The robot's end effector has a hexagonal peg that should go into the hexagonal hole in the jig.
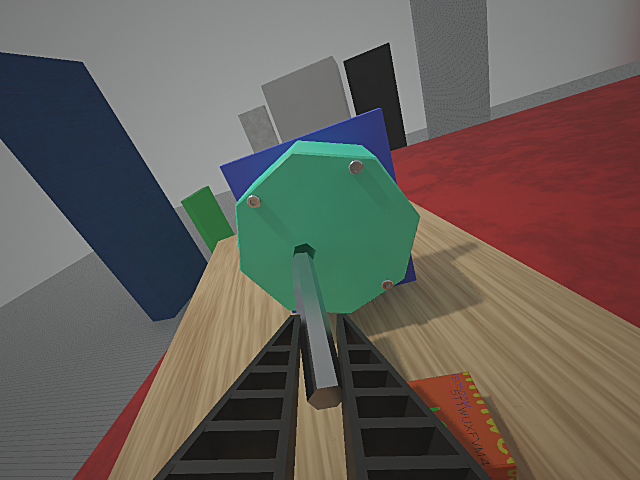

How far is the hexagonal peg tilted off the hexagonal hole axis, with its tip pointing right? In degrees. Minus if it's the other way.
-8.7
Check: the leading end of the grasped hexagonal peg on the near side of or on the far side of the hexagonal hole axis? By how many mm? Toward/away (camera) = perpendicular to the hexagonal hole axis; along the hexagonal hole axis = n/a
0 mm
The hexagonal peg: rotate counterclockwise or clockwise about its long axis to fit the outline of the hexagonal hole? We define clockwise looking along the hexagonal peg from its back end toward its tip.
counterclockwise
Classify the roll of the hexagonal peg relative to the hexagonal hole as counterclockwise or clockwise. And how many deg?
clockwise, 18.1°
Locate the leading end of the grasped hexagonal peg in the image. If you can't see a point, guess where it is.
(301, 261)
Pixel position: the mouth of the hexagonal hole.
(304, 253)
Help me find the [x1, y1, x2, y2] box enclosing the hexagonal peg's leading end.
[291, 252, 312, 269]
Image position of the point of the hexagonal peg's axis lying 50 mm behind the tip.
(315, 335)
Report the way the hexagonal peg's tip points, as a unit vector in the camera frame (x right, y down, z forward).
[-0.16, -0.47, 0.87]
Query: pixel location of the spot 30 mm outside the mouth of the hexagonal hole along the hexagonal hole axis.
(301, 286)
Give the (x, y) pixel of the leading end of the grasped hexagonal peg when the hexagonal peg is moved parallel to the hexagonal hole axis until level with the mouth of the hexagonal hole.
(302, 254)
